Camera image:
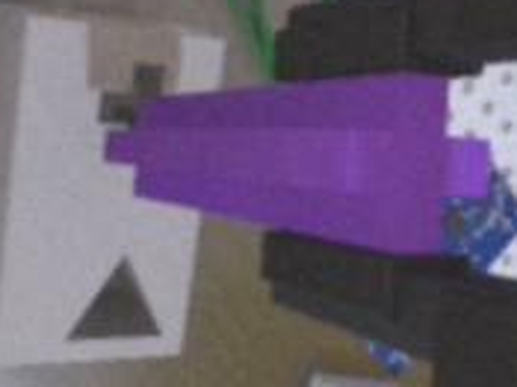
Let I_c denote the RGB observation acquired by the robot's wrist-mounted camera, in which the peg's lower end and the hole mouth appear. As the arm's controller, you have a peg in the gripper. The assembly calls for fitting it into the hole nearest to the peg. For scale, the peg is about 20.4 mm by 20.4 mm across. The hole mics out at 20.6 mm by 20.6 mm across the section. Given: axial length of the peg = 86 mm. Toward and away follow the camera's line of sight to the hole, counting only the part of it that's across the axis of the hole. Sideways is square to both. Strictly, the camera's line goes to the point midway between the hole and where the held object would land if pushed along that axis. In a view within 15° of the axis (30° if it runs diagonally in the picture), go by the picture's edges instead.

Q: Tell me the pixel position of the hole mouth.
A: [144, 110]

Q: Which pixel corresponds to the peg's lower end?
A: [151, 148]

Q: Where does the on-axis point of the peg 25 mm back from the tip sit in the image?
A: [201, 150]

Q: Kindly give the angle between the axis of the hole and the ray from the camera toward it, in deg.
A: 22

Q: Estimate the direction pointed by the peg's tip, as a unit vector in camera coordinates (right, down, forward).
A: [-0.44, -0.02, 0.90]

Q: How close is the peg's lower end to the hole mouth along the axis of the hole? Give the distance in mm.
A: 11.6 mm

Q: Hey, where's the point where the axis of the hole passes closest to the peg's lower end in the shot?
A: [163, 120]

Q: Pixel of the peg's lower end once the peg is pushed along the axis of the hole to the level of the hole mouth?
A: [132, 136]

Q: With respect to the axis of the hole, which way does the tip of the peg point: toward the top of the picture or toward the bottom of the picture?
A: down

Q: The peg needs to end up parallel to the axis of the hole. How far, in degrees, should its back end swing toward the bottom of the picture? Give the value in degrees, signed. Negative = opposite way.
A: +10

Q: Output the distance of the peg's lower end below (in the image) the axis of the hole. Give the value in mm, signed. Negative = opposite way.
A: +6.1

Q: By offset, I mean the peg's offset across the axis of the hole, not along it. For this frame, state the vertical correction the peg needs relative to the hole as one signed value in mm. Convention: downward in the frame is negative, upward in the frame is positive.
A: +6.1 mm

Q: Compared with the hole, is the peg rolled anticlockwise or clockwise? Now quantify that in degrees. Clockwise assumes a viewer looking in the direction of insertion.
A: 0°

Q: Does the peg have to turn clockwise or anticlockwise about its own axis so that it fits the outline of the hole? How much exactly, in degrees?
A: 0°
